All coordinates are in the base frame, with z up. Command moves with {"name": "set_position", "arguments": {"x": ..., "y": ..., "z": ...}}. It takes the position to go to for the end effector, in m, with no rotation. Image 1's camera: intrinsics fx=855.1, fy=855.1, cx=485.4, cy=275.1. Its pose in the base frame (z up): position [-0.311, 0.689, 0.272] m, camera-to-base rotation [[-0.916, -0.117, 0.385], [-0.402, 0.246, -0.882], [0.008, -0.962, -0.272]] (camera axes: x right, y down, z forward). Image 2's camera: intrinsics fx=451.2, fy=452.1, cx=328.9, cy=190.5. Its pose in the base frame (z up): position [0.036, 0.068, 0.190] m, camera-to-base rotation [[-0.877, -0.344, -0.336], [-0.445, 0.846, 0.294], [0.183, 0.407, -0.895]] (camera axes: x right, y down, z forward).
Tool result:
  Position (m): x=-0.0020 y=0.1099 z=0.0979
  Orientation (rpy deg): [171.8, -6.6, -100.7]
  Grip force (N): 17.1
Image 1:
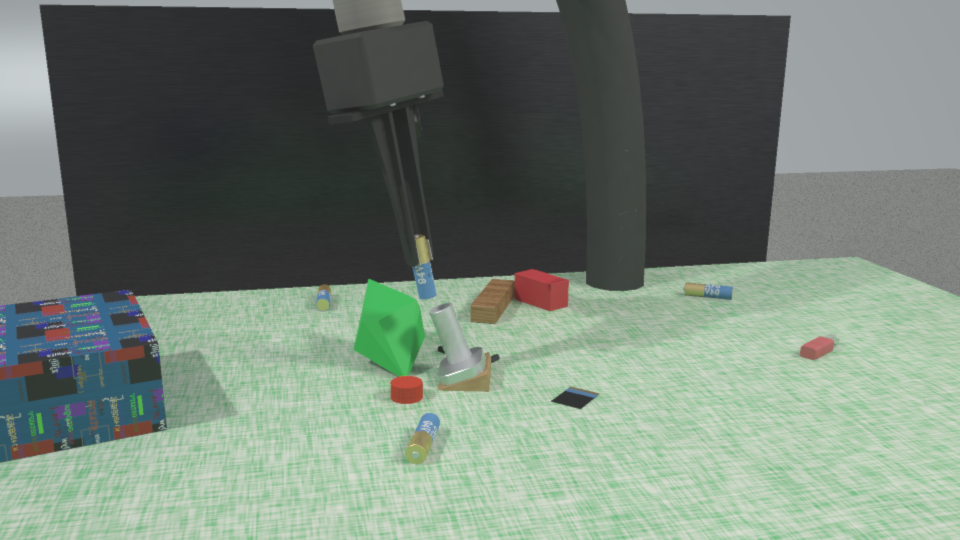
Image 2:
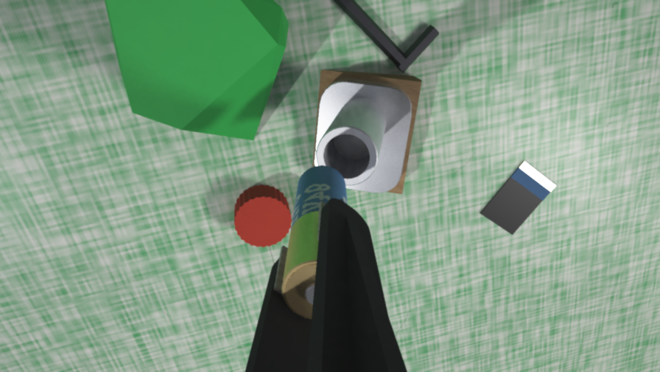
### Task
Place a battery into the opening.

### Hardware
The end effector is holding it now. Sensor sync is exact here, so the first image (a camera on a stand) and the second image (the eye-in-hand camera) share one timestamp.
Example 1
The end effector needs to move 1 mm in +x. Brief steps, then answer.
Now at x=-0.0020 y=0.1099 z=0.0979
Move by x=0.0010 y=0.0000 z=0.0000
x: -0.0020 + 0.0010 = -0.0010
y: 0.1099 + 0.0000 = 0.1099
z: 0.0979 + 0.0000 = 0.0979
=> {"name": "set_position", "arguments": {"x": -0.0010, "y": 0.1099, "z": 0.0979}}
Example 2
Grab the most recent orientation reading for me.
[171.8, -6.6, -100.7]
